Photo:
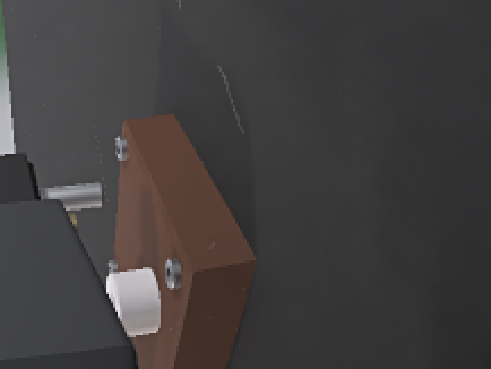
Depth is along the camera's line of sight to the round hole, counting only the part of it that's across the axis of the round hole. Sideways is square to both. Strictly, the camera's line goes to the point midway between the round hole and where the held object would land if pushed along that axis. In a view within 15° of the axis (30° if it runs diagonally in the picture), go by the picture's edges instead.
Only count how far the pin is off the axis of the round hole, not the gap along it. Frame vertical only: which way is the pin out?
Toward the top

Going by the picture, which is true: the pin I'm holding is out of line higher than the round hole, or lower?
higher
